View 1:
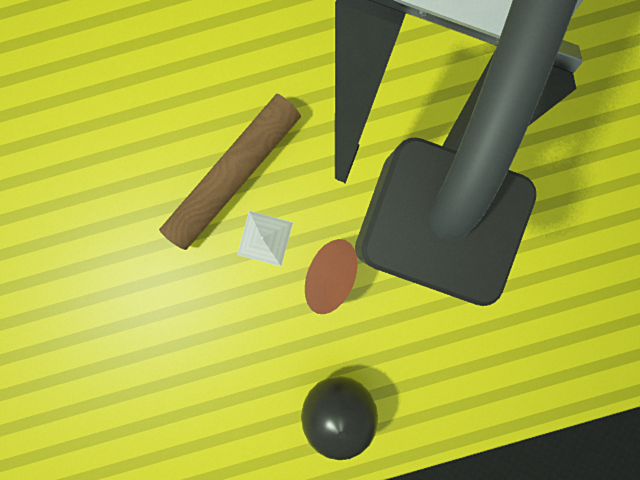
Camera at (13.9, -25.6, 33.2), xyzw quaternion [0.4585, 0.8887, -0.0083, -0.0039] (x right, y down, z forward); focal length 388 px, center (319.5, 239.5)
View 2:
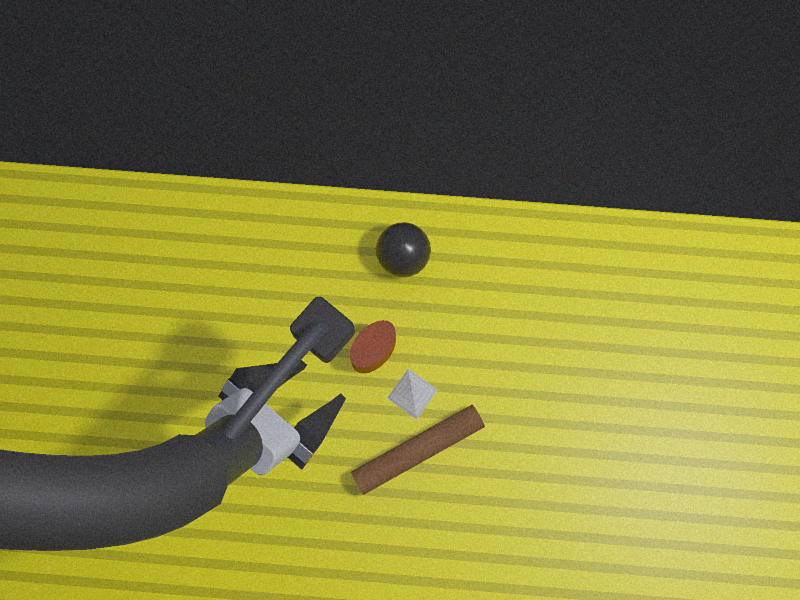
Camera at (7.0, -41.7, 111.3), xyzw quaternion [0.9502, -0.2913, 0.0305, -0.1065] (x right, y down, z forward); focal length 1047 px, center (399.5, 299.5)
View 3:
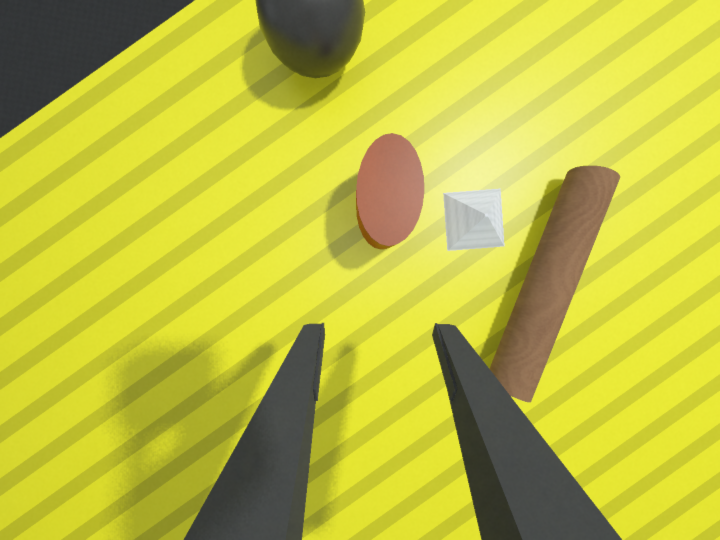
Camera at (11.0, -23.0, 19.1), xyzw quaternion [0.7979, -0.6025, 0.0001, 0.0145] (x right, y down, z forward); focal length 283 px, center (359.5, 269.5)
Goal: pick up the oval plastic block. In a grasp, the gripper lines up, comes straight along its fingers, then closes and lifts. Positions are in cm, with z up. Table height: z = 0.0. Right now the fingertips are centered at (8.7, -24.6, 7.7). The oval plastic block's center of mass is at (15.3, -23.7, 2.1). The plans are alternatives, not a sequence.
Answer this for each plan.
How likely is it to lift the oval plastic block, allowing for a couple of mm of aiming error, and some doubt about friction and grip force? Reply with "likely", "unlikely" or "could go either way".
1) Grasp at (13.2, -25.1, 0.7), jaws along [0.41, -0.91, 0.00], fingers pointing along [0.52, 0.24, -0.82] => unlikely
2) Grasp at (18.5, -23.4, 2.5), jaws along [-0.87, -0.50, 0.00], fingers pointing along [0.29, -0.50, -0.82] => unlikely
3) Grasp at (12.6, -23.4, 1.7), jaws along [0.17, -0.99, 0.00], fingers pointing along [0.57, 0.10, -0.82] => unlikely
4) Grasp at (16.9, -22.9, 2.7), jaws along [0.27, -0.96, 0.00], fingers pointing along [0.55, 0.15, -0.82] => could go either way
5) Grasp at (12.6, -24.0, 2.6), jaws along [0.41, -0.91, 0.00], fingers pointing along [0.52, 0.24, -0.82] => unlikely
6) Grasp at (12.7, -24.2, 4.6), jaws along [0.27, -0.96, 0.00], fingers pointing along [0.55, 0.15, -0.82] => unlikely
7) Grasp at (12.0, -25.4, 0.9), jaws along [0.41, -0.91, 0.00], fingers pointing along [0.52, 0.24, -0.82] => unlikely
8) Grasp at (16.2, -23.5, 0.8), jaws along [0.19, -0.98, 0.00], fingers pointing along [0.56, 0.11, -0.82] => likely
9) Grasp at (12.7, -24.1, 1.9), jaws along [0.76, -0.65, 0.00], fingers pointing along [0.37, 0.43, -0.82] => unlikely
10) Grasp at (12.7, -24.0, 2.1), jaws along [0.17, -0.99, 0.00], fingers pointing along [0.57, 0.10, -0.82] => unlikely
